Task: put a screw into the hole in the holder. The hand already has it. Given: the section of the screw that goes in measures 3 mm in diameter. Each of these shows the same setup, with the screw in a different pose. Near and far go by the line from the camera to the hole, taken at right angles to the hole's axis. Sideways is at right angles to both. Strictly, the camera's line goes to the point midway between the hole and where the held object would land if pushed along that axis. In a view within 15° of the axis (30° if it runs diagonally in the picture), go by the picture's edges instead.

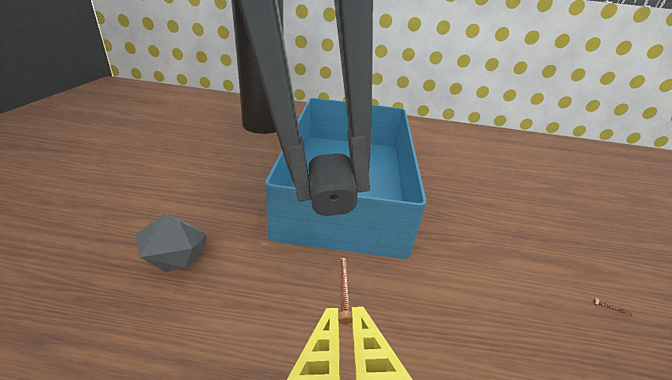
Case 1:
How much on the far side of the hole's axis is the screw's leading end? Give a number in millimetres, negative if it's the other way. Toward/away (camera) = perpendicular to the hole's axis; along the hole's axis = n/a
4.9
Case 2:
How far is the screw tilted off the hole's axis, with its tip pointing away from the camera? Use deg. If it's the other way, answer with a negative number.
7.8
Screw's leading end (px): [342, 259]

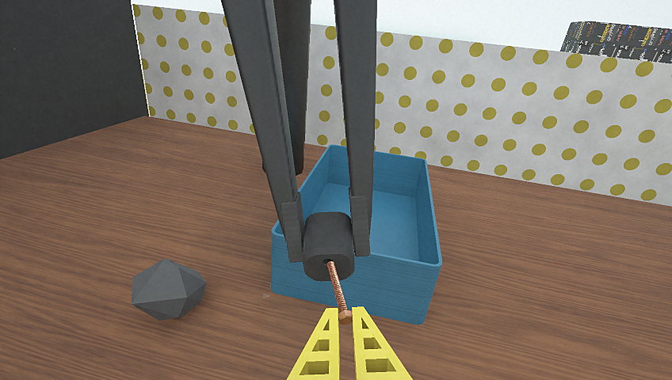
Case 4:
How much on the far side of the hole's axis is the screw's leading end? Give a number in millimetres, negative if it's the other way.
-0.3
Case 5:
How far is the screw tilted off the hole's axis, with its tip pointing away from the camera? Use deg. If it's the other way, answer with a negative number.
3.8
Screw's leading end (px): [330, 263]

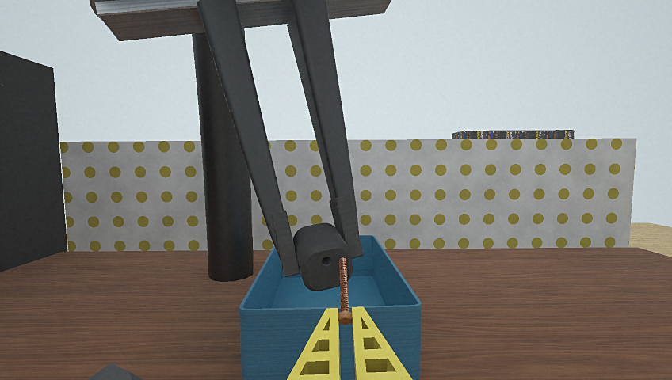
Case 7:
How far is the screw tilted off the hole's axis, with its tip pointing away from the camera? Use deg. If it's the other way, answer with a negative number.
-14.8
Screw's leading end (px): [342, 259]

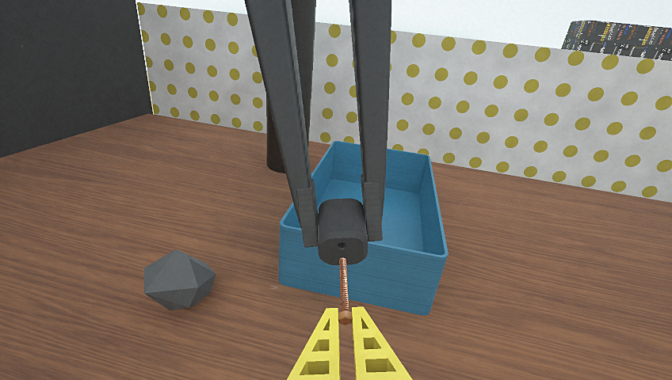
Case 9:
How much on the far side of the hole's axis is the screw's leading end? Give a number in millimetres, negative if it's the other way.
0.0
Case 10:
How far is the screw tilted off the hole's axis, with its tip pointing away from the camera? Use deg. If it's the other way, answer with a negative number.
0.0
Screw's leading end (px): [342, 259]

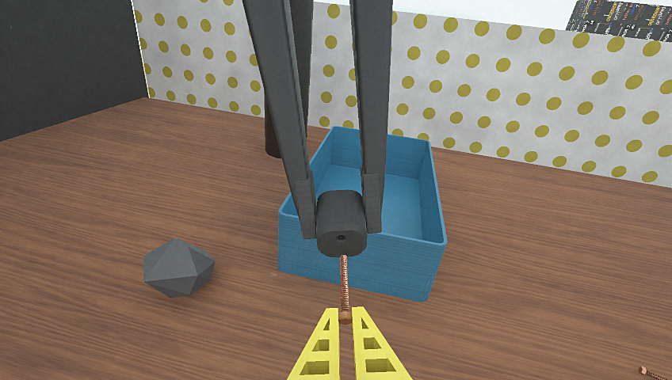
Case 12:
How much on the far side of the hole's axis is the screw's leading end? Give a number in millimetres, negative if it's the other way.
1.1
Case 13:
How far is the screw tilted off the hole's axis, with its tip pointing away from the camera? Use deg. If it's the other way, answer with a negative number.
-1.6
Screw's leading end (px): [343, 256]

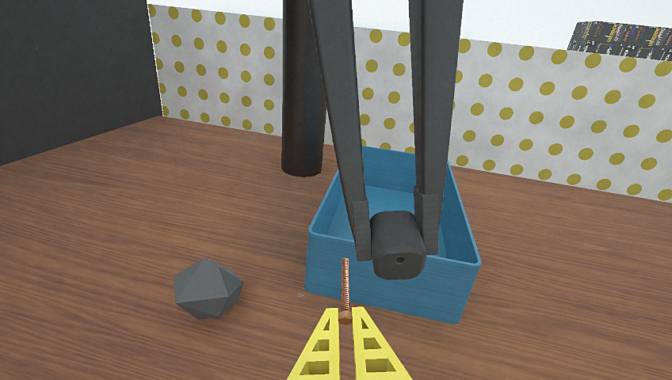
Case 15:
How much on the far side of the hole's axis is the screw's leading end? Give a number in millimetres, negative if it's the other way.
-5.0
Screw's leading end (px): [345, 259]

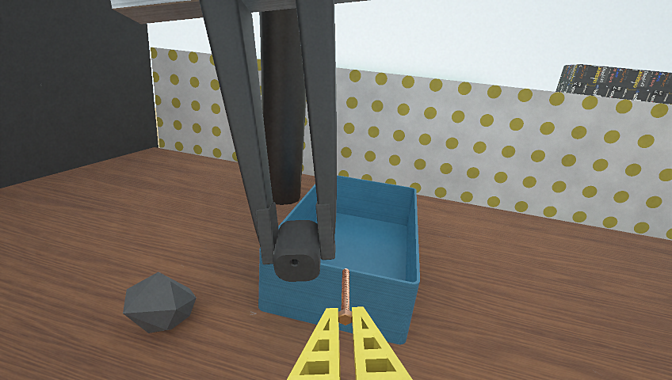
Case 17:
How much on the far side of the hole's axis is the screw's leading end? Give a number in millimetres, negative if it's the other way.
-9.2
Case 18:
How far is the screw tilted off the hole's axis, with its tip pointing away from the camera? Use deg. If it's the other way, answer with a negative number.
8.7
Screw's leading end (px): [345, 271]

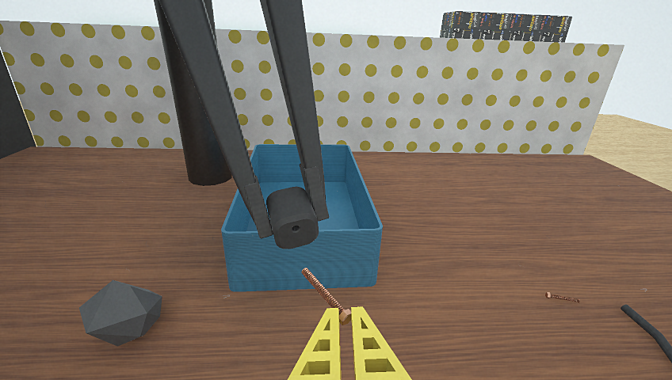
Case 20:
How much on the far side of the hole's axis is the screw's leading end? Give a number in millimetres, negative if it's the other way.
-4.7
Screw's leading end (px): [304, 270]
